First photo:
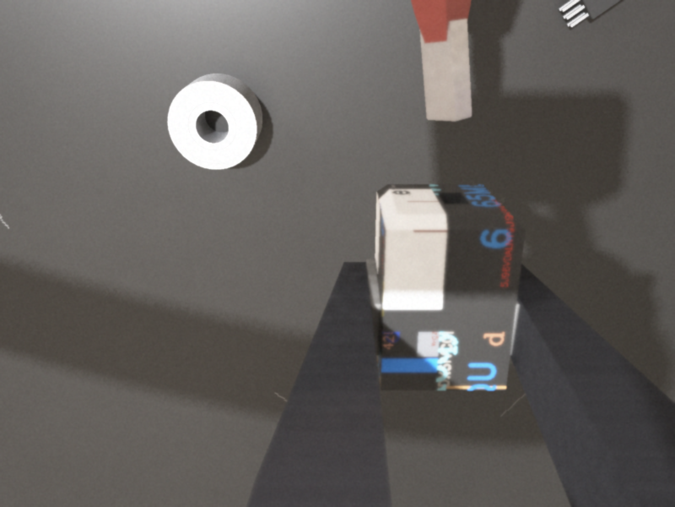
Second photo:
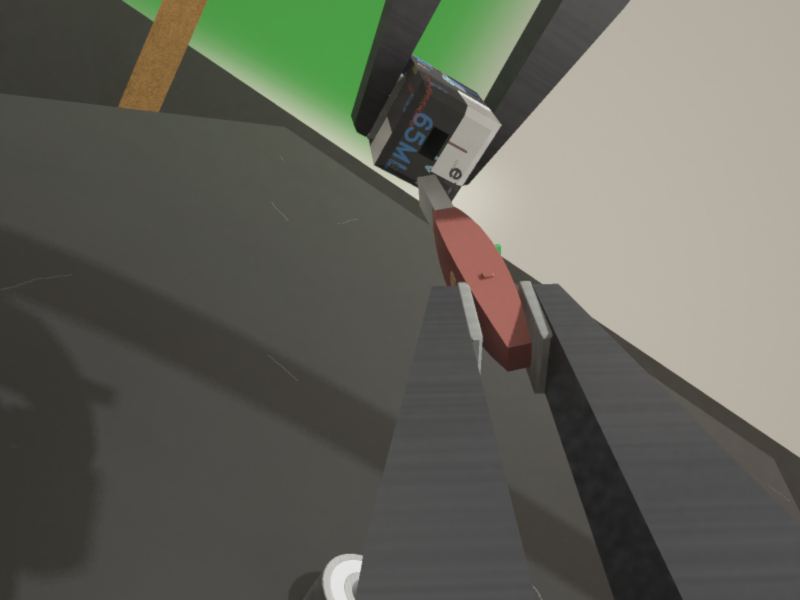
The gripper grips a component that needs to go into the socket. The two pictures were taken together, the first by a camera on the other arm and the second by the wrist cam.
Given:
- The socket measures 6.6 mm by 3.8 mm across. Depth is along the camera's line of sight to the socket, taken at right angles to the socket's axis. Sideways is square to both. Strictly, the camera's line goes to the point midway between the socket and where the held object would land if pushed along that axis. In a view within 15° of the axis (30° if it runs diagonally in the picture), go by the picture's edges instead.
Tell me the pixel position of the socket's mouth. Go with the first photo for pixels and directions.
(453, 198)
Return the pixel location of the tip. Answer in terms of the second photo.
(426, 189)
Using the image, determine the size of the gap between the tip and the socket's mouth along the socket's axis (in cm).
1.14 cm
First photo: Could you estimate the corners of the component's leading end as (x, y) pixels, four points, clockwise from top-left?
(426, 119), (442, 115), (471, 116), (455, 121)
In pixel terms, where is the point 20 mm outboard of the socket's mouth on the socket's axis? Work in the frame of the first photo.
(463, 63)
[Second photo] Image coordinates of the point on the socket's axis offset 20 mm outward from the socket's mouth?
(448, 178)
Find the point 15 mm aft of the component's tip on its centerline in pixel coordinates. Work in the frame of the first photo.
(442, 17)
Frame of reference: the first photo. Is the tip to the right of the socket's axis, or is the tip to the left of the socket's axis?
Left
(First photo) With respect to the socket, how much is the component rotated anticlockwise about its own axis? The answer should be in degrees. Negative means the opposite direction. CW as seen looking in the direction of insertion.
36
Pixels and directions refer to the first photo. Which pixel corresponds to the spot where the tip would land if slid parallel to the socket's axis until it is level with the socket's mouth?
(444, 187)
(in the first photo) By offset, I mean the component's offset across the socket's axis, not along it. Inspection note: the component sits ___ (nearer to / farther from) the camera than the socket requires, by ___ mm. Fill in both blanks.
Farther from, 6.1 mm
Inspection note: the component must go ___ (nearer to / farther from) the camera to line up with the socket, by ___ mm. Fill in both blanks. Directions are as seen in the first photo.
Nearer to, 6.1 mm
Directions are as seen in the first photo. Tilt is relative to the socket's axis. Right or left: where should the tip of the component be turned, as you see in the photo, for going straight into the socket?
left
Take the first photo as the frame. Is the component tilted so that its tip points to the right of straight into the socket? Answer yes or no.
yes
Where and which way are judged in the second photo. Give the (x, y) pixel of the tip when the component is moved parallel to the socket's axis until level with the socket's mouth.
(419, 169)
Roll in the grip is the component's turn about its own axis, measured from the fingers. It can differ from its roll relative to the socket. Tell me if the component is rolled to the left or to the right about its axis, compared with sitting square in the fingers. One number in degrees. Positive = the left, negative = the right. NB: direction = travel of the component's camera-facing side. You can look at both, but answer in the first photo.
-5
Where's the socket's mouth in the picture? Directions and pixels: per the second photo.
(433, 143)
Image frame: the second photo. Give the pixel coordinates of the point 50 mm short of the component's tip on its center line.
(511, 342)
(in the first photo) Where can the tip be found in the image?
(449, 118)
